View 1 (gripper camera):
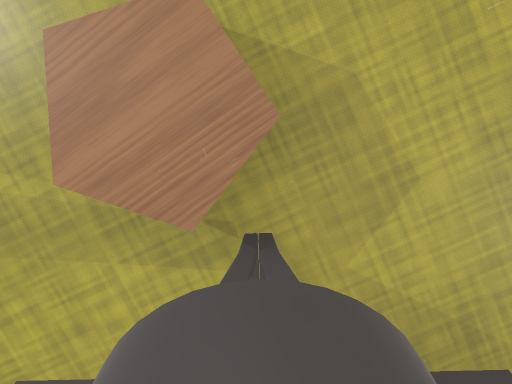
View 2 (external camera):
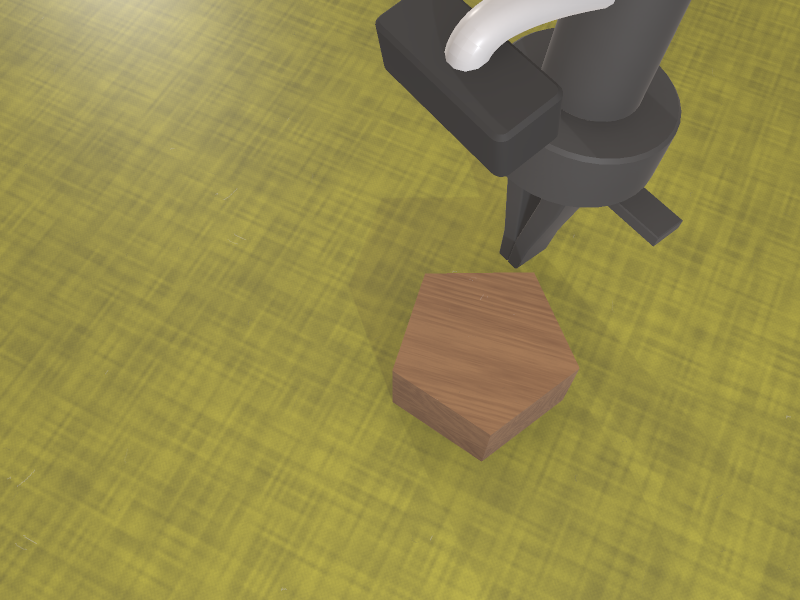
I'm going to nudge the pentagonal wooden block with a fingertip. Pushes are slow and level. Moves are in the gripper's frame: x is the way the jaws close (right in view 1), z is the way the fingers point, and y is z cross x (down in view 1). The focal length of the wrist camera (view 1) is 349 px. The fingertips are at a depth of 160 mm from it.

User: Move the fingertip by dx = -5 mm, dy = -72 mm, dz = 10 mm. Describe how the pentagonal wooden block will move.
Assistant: It slides, and turns counterclockwise by about 30° (seen from above).

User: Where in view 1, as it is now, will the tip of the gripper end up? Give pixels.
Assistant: (242, 94)

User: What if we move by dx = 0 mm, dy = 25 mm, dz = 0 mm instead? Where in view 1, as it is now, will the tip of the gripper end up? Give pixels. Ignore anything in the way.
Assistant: (260, 302)
